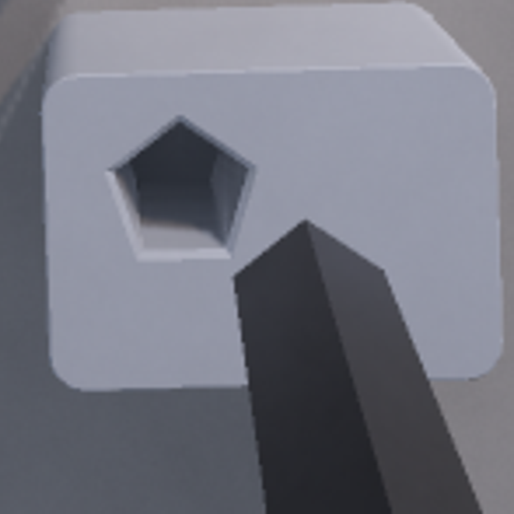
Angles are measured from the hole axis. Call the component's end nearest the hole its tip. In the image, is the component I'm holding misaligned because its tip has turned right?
Yes
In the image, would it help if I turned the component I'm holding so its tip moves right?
No
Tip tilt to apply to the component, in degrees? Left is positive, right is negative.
+2°
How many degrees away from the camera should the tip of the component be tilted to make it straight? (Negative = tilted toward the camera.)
-2°
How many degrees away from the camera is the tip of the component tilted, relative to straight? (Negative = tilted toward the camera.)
2°
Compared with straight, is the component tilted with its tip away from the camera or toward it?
It's tilted with its tip away from the camera.
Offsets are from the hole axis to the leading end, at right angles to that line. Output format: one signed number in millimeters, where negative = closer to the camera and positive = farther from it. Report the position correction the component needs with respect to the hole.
-3.6
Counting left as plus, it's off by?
-11.9 mm
